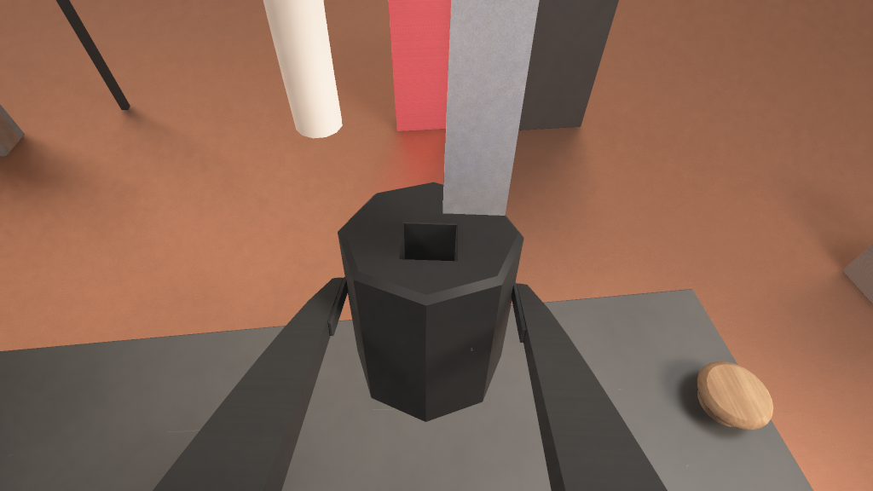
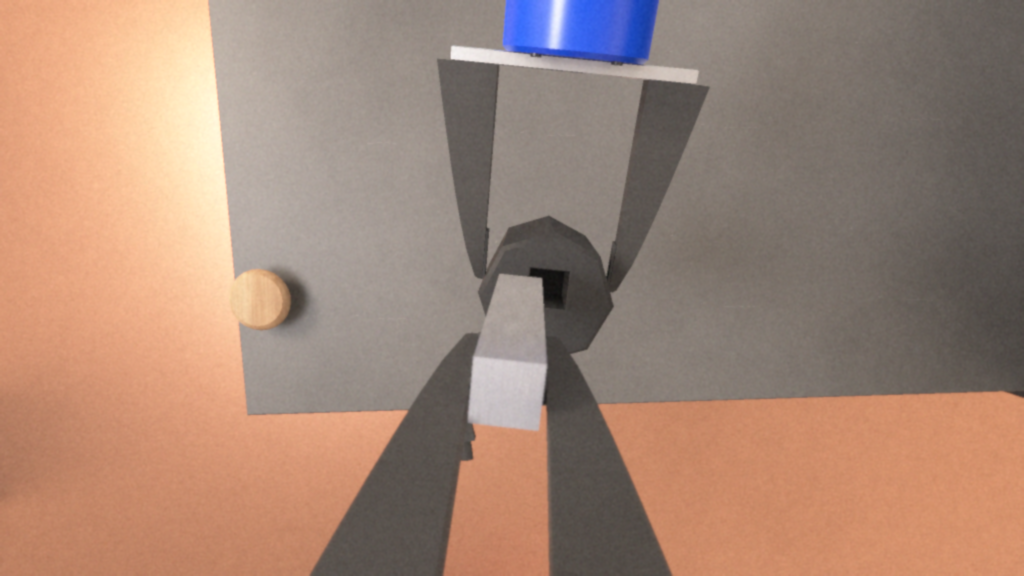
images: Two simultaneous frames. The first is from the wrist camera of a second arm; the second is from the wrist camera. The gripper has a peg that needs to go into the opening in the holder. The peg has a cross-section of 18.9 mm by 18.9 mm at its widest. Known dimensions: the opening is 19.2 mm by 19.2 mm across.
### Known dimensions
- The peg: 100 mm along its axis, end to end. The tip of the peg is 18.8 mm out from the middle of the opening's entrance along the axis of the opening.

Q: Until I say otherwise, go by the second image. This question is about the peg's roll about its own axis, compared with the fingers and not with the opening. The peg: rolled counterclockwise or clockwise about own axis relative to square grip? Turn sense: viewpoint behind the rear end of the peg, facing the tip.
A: clockwise

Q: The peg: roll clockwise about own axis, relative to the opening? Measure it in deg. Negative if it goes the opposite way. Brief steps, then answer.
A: Across its tip, its midline runs from [497, 294] to [539, 298]
Matched to the opening, that would run from [497, 294] to [539, 298]
So it's rolled about 0°
So: 0

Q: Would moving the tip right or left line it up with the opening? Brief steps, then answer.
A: Tip at [518, 296], opening at [547, 289]
Gap along the axis ≈ 18.8 mm
Pushed straight in, it lands at [519, 286]
Its miss has a component of 28.6 px left
Scale that way ≈ 2.07 px/mm
Offset = 28.6 / 2.07 = 13.8 mm
So: right

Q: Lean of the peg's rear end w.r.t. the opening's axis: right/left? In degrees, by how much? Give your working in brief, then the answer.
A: Tip at [518, 296]
50 mm back along its center line: [514, 332]
If it were straight, that would be at [514, 332]
The difference has a component of 0.9 px left
At about 2.82 px/mm, that's 0.9 / 2.82 = 0.3 mm
Its rear end leans asin(0.3 / 50) = 0° that way
So: 0 degrees
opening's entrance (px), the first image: [428, 240]
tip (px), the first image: [472, 196]
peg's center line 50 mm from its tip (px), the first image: [488, 27]
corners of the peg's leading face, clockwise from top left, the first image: [443, 179], [500, 181], [505, 215], [442, 213]
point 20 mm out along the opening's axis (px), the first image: [429, 192]
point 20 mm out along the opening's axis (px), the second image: [549, 300]
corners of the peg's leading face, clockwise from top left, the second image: [499, 273], [541, 278], [536, 318], [495, 314]
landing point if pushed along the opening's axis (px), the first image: [468, 241]

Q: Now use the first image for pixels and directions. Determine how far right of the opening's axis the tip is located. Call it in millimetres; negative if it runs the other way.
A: 13.9

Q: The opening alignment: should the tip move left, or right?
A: left
